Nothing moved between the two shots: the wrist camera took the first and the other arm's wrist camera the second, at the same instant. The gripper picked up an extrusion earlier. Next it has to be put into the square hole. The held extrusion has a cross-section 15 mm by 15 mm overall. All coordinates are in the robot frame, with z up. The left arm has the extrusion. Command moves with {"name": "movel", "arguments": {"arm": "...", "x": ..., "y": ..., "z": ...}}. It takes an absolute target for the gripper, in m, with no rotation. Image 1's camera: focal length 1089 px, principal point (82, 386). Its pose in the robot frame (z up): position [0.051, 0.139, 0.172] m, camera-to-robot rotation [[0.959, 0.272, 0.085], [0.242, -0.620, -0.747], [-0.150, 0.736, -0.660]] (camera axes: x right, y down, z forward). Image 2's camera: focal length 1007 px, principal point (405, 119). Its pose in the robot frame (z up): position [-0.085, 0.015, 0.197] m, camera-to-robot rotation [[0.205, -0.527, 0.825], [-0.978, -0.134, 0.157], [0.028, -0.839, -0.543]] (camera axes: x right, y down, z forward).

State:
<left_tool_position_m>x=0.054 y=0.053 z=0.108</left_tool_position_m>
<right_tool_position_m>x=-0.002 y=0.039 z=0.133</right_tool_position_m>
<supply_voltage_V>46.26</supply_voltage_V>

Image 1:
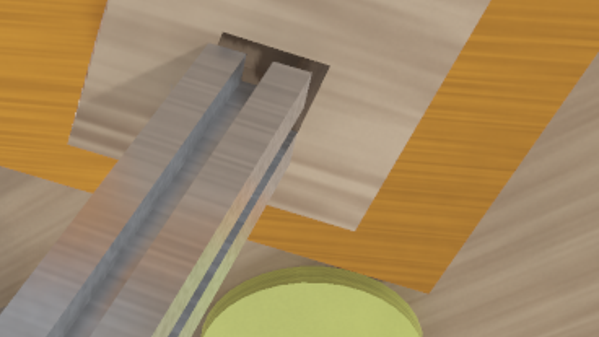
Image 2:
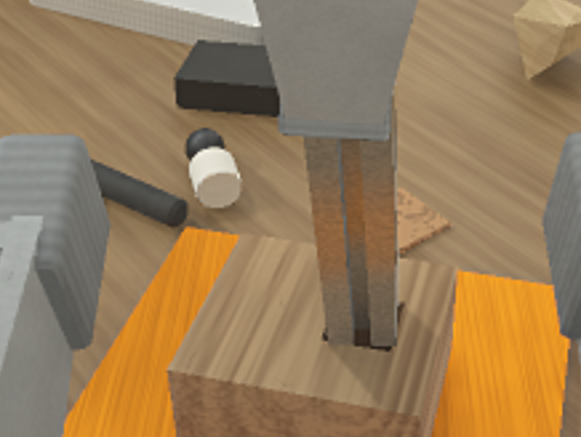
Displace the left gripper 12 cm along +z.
{"name": "movel", "arguments": {"arm": "left", "x": 0.054, "y": 0.053, "z": 0.228}}
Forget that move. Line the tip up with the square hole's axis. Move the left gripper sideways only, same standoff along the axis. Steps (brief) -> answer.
Now at x=0.054 y=0.053 z=0.108
Move by x=0.001 y=0.000 z=0.000
x: 0.054 + 0.001 = 0.055
y: 0.053 + 0.000 = 0.053
z: 0.108 + 0.000 = 0.108
=> {"name": "movel", "arguments": {"arm": "left", "x": 0.055, "y": 0.053, "z": 0.108}}
